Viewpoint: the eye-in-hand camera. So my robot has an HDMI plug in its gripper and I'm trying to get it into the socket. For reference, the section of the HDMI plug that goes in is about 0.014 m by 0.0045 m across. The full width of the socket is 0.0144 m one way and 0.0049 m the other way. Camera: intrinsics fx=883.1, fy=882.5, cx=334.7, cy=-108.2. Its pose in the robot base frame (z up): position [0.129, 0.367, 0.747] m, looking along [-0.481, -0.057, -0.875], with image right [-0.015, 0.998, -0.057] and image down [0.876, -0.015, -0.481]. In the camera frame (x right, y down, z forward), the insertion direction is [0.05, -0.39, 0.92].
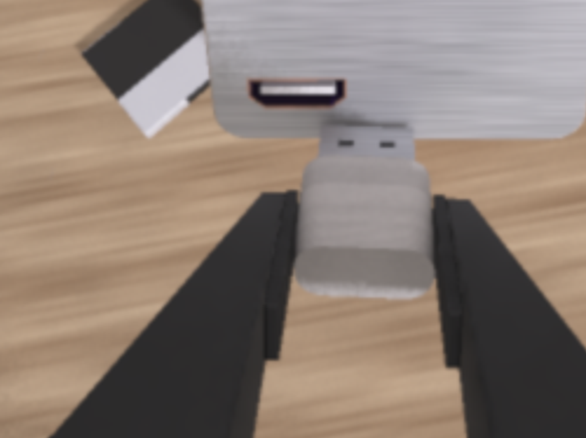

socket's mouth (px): (297, 93)
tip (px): (366, 137)
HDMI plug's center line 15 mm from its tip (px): (365, 208)
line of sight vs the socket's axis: 36°
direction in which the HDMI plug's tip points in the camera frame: [0.05, -0.39, 0.92]
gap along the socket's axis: 1.0 mm
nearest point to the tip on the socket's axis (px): (296, 97)
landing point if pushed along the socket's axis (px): (366, 133)

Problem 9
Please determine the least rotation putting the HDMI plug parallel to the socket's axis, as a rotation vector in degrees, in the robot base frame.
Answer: [0, 0, 0]

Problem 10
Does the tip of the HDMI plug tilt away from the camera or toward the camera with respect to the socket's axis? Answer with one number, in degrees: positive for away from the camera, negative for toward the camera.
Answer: 0

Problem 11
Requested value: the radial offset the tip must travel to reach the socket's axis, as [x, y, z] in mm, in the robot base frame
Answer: [-4.6, -10.4, 5.8]

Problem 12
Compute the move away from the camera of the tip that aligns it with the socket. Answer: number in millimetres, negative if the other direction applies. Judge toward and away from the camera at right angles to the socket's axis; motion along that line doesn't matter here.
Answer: -6.3

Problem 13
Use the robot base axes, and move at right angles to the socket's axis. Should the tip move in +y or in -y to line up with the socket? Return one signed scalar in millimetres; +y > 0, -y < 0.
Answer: -10.4
